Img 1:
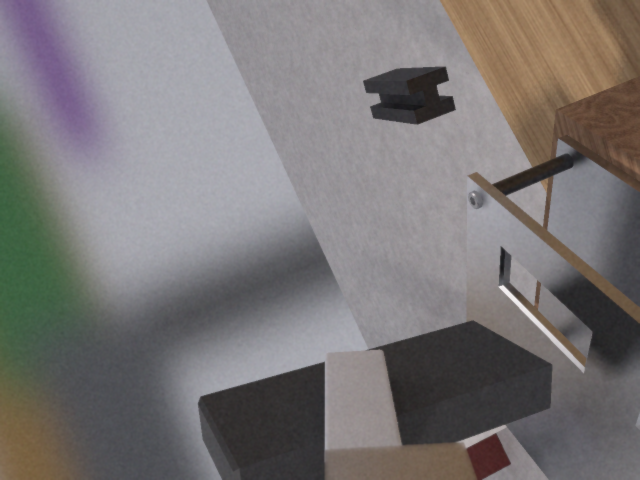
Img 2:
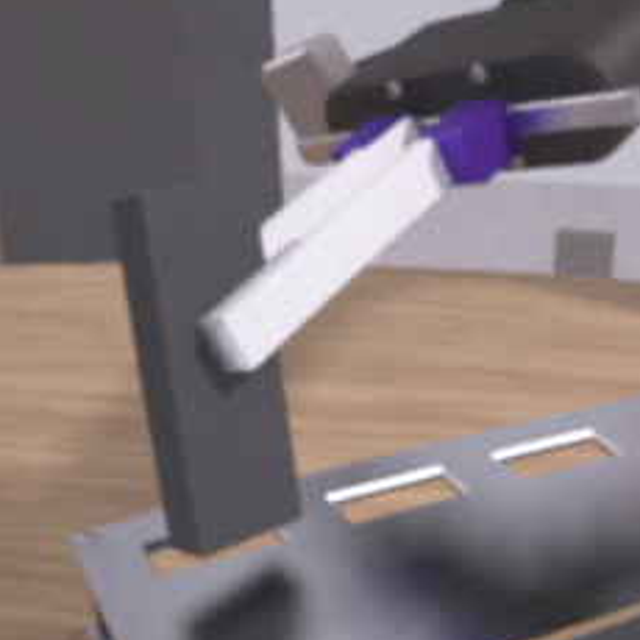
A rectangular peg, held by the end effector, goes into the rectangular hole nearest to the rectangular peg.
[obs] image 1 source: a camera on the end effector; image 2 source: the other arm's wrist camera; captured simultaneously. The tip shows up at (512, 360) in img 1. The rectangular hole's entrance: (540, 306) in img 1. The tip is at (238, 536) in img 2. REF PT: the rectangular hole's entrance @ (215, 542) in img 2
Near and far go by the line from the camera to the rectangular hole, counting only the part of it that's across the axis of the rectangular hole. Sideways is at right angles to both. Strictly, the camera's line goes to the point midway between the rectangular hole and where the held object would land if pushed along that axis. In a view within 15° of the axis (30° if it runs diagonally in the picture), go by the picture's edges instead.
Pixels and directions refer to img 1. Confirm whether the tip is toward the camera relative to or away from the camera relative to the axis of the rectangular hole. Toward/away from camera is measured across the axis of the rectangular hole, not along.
Away
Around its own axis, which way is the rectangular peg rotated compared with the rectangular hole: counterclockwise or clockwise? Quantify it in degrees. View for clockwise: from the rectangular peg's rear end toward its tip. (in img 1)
Counterclockwise, 21 degrees
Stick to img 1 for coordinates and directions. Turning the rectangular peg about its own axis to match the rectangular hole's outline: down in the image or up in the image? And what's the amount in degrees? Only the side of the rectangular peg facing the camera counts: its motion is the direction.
Down, 21 degrees
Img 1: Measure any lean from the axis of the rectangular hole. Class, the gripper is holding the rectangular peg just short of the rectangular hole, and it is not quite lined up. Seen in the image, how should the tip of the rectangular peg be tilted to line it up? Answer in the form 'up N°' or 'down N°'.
up 7°
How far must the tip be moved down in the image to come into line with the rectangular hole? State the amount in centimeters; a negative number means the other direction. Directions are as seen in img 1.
-1.0
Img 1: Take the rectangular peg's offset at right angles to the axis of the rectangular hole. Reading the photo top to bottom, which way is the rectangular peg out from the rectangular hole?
Toward the bottom
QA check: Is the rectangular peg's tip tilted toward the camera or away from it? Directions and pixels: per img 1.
The tip is tilted 13° away from the camera.
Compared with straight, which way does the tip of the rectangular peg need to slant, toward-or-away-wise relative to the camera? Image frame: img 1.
Toward the camera
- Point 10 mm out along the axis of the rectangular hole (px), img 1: (511, 320)
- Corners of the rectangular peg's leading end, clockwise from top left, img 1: (478, 324), (552, 365), (550, 401), (478, 355)
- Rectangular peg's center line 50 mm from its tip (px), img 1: (364, 406)
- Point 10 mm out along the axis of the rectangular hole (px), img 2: (211, 511)
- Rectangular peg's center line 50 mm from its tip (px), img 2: (207, 347)
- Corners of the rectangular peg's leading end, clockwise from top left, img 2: (177, 552), (270, 516), (297, 521), (203, 558)
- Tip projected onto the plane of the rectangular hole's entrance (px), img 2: (241, 568)
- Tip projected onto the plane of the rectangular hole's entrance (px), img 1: (540, 346)
